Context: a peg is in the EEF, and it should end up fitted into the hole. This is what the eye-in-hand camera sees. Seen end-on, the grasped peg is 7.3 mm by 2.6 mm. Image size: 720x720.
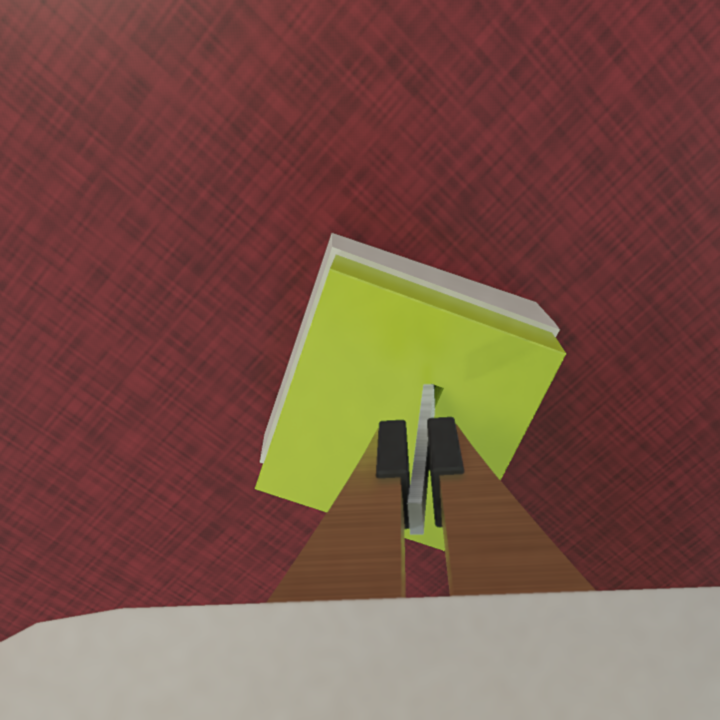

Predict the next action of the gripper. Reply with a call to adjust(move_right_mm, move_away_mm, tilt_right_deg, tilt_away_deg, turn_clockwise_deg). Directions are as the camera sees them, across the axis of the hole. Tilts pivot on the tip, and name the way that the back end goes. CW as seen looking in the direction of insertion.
adjust(0.8, 3.7, 5, -1, 25)

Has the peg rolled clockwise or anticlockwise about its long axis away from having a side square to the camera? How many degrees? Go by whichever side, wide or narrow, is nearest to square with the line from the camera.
anticlockwise, 8.4 deg

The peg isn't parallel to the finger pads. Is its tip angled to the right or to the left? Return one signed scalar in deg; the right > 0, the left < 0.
5.6

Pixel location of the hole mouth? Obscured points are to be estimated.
(432, 398)

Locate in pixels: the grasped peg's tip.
(429, 397)

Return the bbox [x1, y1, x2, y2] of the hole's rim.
[420, 383, 444, 413]

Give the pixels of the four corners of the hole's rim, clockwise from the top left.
(431, 383), (444, 387), (432, 413), (420, 409)

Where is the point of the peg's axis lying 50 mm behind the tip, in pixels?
(416, 513)

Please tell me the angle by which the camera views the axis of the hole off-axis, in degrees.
25.2 deg

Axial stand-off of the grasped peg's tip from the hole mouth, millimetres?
7 mm

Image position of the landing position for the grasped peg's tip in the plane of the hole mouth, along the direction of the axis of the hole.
(428, 386)

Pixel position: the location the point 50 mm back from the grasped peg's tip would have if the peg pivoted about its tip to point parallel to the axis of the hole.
(440, 507)
